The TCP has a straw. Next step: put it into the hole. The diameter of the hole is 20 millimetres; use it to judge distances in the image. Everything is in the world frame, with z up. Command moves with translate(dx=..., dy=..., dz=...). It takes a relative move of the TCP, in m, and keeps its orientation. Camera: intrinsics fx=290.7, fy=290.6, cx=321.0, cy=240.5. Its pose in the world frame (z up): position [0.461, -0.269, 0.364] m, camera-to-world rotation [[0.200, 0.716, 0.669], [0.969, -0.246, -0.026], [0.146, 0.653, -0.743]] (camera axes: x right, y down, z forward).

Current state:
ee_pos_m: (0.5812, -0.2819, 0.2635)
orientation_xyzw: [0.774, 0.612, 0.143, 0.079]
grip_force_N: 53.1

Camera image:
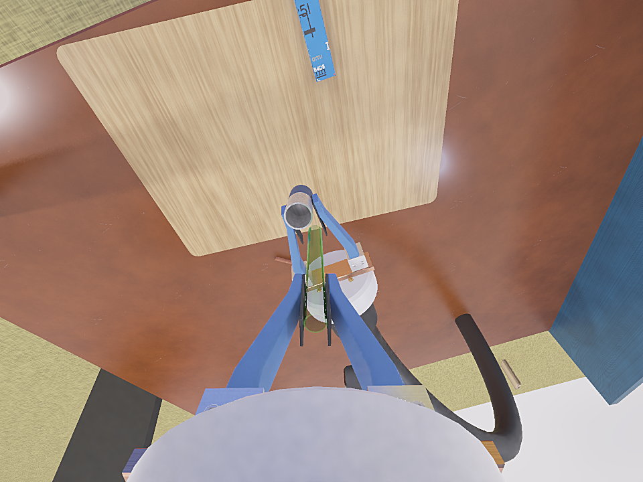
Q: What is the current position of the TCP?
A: (0.5812, -0.2819, 0.2635)
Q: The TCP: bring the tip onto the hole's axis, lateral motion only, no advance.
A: translate(dx=-0.0138, dy=-0.0096, dz=-0.0052)
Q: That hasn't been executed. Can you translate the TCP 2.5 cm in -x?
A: translate(dx=-0.0250, dy=0.0000, dz=0.0000)
